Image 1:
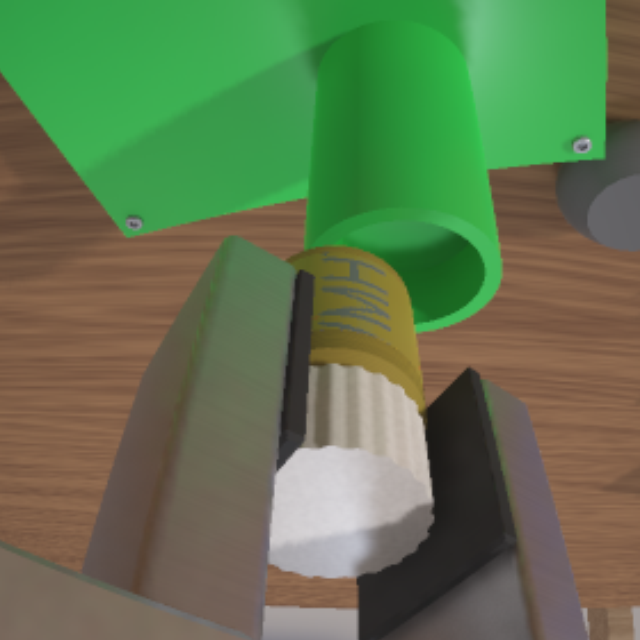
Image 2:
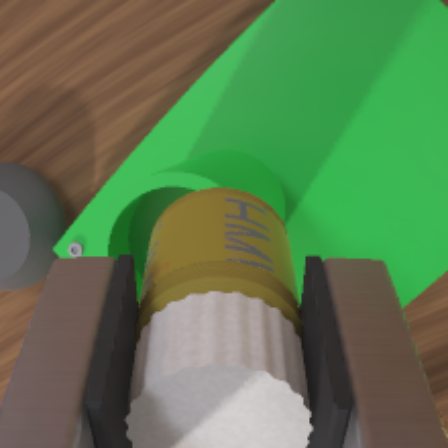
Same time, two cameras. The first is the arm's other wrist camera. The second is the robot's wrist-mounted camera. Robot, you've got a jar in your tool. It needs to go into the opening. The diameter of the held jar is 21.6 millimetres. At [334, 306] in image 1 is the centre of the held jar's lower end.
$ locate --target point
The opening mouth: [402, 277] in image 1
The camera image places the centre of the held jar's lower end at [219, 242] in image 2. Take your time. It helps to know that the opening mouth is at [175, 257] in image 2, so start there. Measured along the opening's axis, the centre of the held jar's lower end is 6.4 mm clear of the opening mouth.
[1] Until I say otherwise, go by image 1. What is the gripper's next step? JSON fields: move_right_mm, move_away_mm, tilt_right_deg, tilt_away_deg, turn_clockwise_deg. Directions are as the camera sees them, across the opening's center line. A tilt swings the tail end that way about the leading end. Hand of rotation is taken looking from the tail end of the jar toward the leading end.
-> {"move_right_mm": 9.9, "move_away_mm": 1.4, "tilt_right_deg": -2, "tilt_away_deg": 21, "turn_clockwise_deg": 0}
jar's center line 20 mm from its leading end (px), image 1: [332, 395]
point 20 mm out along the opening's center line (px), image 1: [406, 394]
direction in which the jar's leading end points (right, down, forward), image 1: [0.00, -0.71, 0.71]
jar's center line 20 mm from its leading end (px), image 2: [219, 321]
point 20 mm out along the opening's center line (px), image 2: [140, 291]
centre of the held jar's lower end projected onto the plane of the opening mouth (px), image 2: [226, 234]
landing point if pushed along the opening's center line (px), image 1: [335, 271]
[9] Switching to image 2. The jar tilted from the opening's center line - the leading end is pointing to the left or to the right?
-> left
